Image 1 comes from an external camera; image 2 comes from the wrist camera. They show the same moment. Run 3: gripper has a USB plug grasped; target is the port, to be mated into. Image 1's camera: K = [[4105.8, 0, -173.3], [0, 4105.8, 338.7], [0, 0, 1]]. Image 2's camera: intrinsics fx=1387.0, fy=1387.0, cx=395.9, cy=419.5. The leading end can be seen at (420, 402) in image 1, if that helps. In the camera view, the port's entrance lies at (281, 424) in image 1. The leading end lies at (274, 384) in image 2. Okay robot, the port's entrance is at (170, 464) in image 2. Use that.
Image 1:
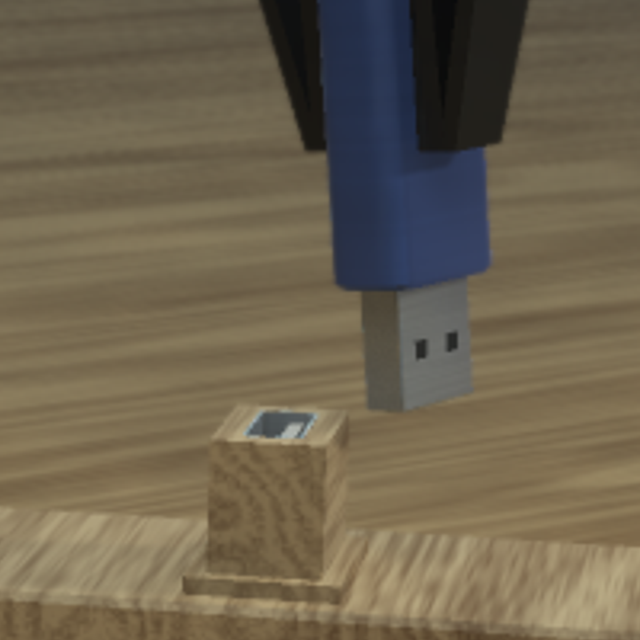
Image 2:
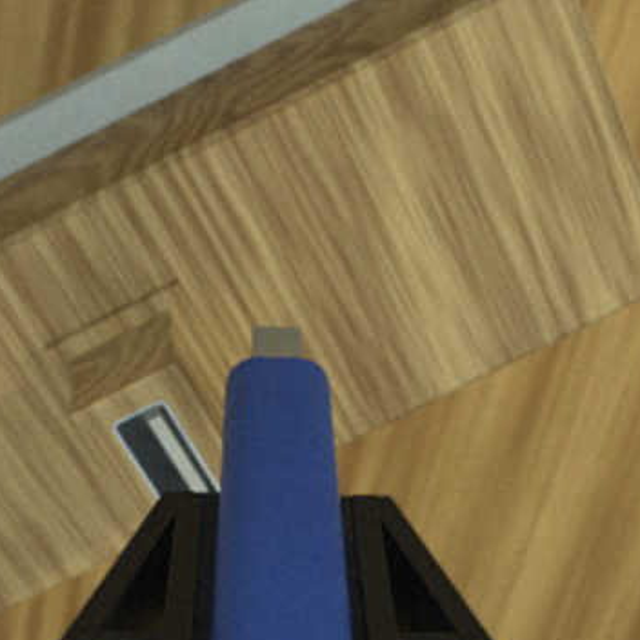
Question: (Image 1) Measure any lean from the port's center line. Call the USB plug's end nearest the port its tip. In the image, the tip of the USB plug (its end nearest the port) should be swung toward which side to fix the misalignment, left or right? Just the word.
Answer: left
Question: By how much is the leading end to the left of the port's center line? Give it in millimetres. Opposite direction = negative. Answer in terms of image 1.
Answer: -13.3
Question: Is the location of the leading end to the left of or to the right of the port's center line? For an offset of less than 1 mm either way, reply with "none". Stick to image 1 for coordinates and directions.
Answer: right
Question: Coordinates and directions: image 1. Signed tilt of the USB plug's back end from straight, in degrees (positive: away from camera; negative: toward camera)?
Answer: +2°
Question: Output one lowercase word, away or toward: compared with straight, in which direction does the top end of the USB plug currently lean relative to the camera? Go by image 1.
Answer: away
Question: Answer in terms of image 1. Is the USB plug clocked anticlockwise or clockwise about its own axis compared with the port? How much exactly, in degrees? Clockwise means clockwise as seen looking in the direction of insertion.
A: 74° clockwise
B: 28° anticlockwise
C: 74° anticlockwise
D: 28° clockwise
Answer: D
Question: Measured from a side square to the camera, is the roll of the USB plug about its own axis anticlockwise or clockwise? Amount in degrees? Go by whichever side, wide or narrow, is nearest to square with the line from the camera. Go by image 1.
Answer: clockwise, 35°
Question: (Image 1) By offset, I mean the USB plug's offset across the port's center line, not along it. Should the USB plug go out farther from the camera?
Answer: No
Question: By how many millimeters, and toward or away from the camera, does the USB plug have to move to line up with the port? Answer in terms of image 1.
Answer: 2.4 mm toward the camera.
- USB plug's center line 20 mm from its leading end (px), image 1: (408, 197)
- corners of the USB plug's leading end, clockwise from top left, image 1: (365, 411), (435, 392), (474, 394), (404, 413)
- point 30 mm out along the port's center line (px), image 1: (290, 116)
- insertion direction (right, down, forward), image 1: [-0.01, 0.98, 0.17]
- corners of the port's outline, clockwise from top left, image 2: (113, 425), (162, 402), (224, 501), (178, 524)
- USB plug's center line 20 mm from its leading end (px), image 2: (276, 496)
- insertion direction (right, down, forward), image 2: [-0.18, -0.46, 0.87]
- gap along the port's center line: 2.2 mm
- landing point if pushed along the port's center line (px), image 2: (272, 374)
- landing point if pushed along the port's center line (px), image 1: (419, 425)
